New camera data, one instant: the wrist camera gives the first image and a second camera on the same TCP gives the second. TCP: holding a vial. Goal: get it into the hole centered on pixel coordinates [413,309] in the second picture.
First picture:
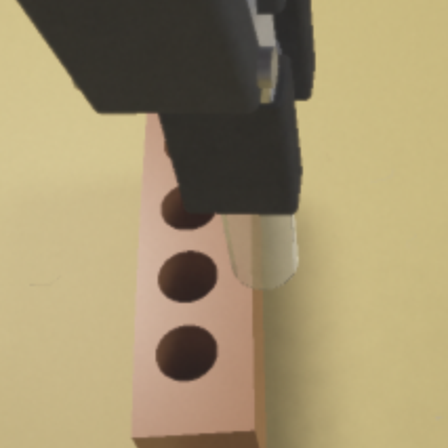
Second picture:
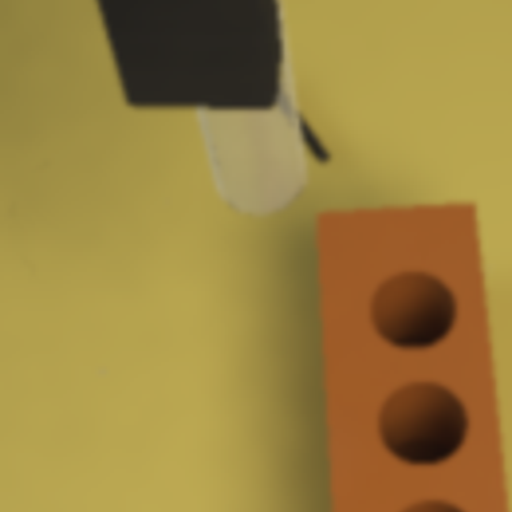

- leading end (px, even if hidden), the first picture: (264, 263)
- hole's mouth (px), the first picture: (186, 352)
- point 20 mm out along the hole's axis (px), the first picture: (171, 310)
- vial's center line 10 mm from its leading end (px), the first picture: (260, 235)
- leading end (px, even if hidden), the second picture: (261, 178)
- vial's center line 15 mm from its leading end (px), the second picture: (249, 119)
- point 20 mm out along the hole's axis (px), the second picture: (414, 252)
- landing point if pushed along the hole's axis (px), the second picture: (284, 305)
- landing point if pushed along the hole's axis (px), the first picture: (280, 356)
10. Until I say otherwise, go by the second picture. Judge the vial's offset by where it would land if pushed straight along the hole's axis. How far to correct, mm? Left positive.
-21.5 mm
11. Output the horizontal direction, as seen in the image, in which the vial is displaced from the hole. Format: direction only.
left
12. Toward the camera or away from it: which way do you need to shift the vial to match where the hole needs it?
Toward
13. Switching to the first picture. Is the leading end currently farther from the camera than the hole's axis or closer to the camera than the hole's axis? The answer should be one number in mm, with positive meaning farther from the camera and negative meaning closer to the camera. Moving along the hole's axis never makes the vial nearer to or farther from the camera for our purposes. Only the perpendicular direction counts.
-7.2
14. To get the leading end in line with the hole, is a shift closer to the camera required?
no
